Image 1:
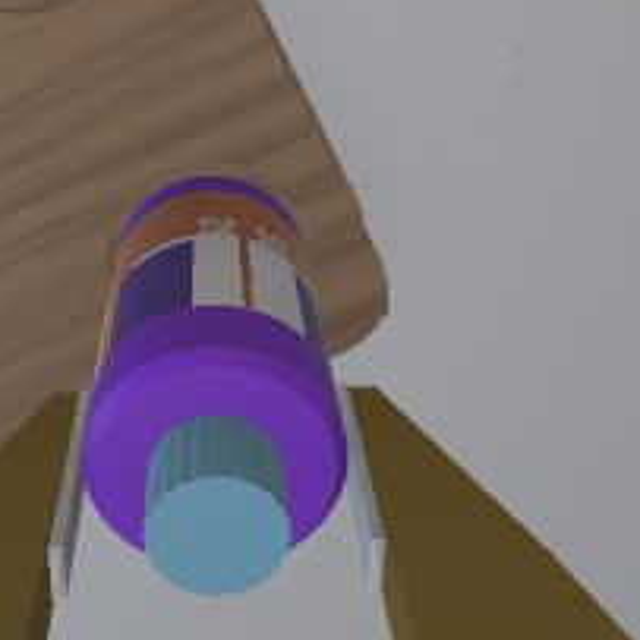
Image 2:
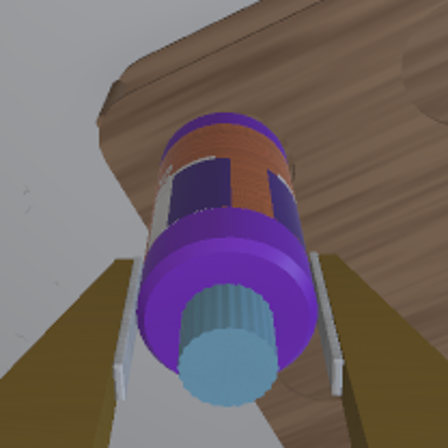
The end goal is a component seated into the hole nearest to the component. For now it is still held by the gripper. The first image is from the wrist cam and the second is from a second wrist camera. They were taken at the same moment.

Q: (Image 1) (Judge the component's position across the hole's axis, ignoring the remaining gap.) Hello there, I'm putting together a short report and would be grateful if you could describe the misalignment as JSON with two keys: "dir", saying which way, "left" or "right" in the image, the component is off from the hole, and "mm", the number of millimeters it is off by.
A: {"dir": "right", "mm": 1.5}

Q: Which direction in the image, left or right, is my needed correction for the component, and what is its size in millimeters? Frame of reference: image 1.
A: Left, 1.5 mm

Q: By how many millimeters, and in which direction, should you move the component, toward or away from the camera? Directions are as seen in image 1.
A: 1.9 mm toward the camera
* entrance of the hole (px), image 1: [203, 248]
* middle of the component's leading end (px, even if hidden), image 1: [211, 257]
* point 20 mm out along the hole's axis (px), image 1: [204, 298]
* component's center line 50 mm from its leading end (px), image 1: [214, 409]
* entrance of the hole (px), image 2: [228, 172]
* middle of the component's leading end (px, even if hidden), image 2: [224, 167]
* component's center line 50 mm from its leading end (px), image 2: [226, 276]
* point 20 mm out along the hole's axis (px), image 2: [230, 208]
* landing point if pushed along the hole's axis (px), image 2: [224, 166]
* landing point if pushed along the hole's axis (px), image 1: [211, 256]
